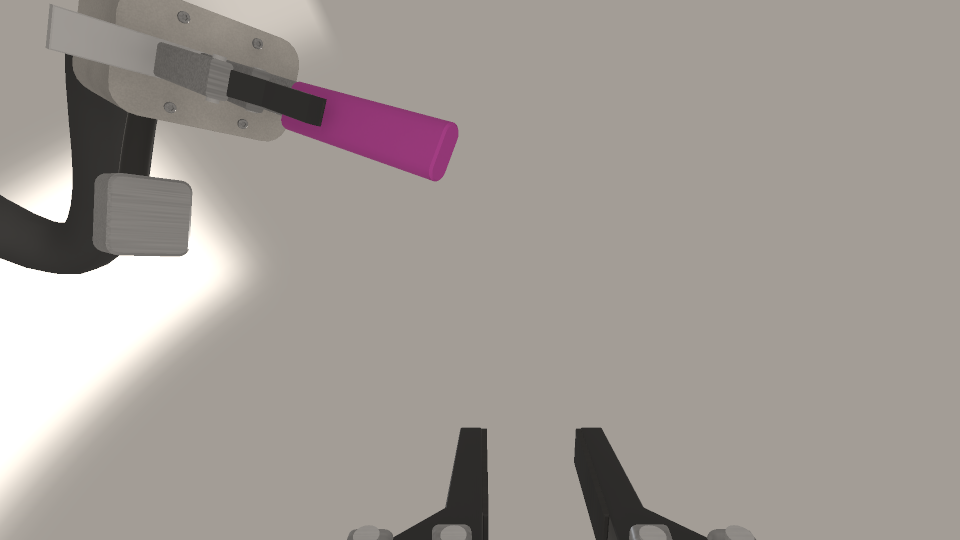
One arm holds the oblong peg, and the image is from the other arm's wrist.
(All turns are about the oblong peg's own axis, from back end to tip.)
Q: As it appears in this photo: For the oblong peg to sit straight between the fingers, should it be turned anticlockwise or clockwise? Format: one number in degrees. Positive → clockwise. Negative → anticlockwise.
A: -8.8

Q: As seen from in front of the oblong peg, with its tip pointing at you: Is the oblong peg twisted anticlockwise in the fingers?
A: no
